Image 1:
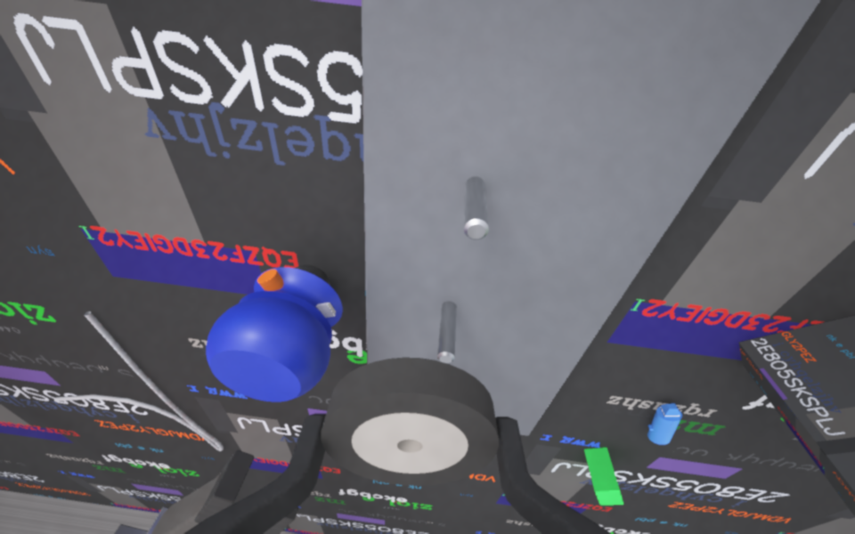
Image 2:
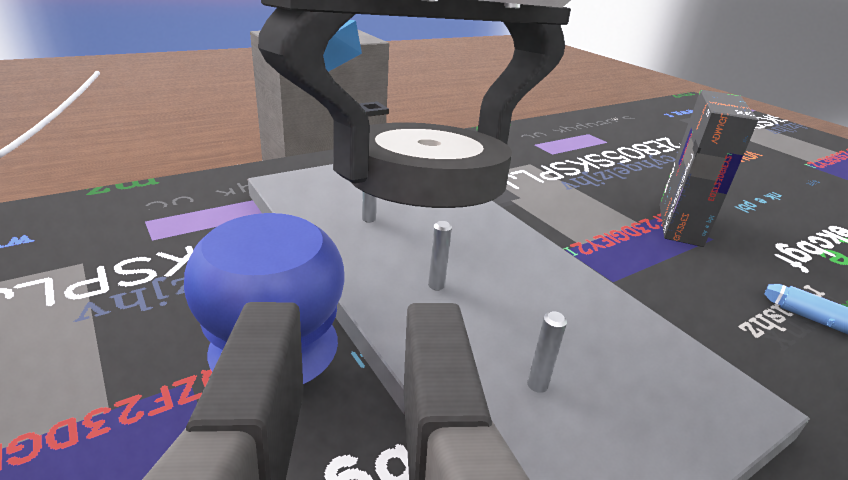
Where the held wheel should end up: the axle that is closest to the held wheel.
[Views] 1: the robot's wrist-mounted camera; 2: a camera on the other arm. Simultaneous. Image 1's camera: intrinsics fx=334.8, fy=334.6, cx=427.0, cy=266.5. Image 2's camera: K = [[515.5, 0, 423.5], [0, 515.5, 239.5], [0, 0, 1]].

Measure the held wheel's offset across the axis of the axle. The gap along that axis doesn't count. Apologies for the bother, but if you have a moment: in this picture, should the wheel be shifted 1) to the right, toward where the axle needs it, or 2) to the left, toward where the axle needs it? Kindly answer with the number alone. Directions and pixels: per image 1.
1
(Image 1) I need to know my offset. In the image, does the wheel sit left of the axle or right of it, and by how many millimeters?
Left of it, 11 mm
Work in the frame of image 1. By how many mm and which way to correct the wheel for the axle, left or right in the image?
11 mm right
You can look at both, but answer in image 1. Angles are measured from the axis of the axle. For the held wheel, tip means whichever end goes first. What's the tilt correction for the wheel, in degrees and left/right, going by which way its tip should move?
4° right
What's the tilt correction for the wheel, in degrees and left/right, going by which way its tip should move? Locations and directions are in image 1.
4° right
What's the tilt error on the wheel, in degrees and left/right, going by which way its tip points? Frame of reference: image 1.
4° left
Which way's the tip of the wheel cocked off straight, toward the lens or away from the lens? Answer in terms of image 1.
Away
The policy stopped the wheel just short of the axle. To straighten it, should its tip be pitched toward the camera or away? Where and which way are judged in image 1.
Its tip should be pitched toward the camera.
